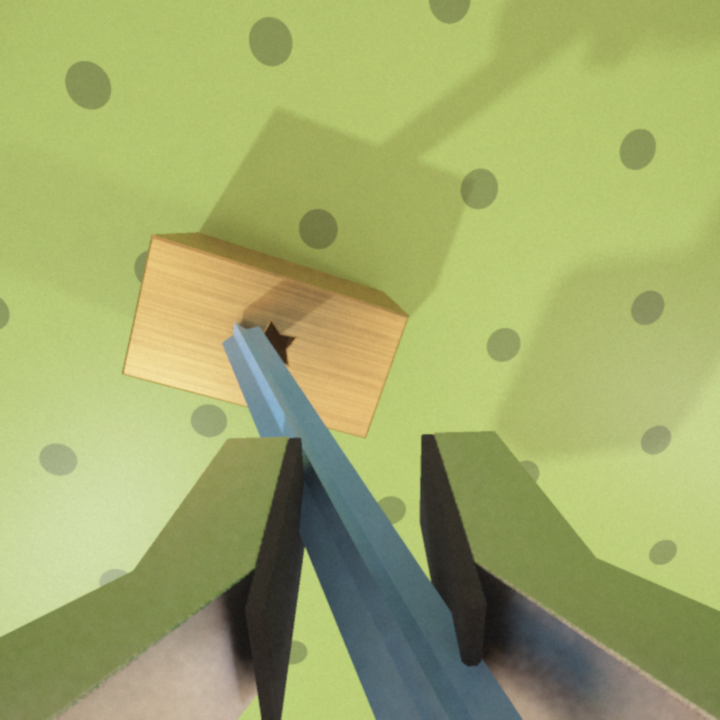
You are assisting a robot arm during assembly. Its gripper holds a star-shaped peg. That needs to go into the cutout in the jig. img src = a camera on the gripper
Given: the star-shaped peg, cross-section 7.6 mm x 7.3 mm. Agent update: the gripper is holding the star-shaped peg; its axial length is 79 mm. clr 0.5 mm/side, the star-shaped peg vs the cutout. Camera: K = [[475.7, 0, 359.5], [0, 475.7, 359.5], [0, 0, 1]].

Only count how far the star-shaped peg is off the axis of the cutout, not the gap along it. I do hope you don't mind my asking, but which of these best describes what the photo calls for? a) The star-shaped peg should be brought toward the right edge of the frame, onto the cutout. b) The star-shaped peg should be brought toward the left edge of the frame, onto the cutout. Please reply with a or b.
a

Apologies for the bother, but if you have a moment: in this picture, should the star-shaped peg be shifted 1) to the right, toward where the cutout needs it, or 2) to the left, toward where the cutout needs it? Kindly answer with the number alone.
1

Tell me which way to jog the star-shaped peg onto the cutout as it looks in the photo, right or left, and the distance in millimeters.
Right, 5.4 millimeters

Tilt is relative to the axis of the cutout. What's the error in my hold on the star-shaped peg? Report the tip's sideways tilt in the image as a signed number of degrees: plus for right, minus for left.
-17°

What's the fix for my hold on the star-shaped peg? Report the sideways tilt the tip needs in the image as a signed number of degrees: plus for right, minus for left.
17°

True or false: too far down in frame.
False

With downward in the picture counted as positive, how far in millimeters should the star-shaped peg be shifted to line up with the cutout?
+1.7 mm

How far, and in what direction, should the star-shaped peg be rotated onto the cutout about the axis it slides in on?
20 degrees clockwise

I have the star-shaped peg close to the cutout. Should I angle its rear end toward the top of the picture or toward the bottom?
Top
